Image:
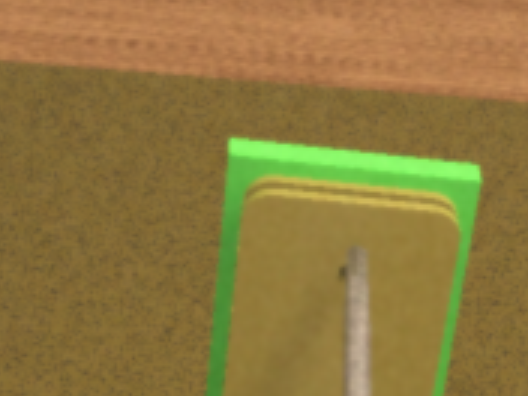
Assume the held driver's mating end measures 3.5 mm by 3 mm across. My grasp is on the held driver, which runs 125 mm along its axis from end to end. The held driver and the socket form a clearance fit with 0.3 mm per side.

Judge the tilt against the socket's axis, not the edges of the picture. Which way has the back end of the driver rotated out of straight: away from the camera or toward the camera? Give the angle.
Toward the camera, 2°

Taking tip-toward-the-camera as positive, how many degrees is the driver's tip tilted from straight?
-2 degrees

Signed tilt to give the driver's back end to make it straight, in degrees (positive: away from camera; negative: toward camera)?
+2°

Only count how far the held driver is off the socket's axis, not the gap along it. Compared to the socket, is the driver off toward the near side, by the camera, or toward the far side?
Toward the near side, 4.7 mm.

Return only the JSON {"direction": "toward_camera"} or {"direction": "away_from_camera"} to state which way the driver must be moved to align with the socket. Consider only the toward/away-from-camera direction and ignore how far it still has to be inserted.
{"direction": "away_from_camera"}

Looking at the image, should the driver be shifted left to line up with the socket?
Yes
